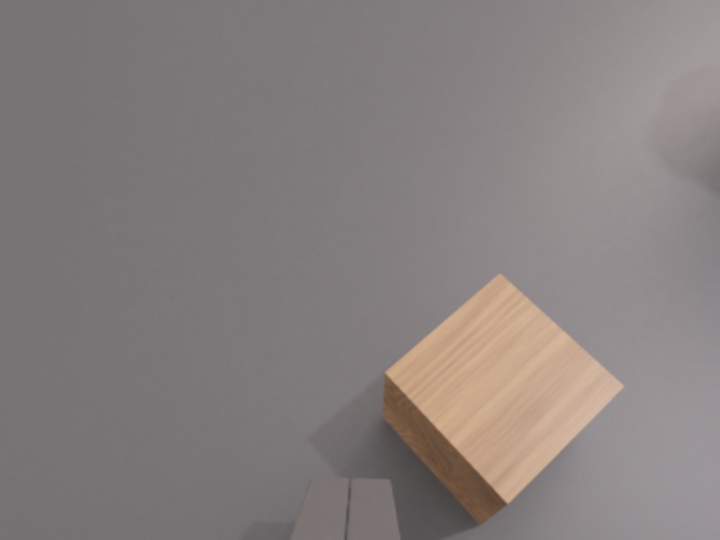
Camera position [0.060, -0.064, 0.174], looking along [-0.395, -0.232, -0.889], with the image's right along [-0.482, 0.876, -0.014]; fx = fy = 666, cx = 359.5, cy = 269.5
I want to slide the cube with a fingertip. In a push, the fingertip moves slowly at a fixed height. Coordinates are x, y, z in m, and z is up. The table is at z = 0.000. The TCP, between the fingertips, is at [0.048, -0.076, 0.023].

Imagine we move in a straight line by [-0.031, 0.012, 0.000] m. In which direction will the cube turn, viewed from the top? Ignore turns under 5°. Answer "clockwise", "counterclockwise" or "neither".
neither

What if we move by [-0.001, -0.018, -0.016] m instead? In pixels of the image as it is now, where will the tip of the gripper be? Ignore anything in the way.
[290, 493]

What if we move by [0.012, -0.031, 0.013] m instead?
[183, 498]

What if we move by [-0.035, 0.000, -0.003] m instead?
[422, 392]
